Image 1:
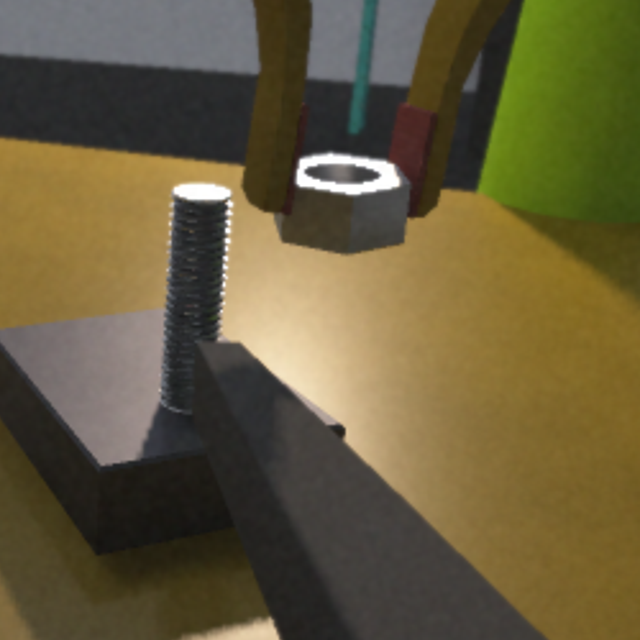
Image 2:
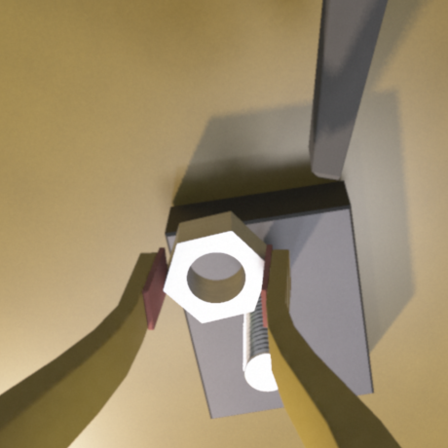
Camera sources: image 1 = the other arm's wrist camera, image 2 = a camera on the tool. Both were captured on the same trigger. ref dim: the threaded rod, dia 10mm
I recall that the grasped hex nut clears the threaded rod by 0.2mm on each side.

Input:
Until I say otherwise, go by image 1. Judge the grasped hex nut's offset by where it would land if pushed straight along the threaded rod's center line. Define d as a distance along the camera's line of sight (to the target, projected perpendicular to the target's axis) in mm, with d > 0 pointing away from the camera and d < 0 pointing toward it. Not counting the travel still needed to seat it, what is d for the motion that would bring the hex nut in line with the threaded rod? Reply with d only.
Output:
22
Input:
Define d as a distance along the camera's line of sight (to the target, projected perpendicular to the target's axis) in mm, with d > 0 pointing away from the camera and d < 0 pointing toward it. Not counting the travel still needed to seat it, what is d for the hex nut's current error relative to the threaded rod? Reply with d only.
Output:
-22
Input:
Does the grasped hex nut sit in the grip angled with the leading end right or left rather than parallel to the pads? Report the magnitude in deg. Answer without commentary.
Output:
7 degrees right
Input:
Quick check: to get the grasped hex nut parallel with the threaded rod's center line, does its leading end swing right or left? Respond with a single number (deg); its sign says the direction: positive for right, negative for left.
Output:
-2
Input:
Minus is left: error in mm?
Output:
20 mm
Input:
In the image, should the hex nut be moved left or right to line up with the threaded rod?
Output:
Left
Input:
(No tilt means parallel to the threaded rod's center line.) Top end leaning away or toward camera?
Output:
toward
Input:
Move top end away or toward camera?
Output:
away
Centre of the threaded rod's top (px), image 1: (201, 191)
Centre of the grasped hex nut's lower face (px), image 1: (336, 232)
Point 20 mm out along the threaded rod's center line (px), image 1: (210, 67)
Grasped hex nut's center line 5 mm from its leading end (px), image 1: (339, 198)
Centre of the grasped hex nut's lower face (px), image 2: (216, 255)
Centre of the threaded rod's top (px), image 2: (268, 372)
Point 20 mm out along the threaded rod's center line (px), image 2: (270, 443)
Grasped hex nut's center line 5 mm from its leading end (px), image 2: (216, 268)
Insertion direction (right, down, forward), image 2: [-0.09, -0.43, 0.90]
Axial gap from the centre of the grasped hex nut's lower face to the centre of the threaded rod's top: 1 mm
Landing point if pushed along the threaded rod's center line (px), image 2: (216, 251)
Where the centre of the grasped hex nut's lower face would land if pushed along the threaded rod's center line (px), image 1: (335, 242)
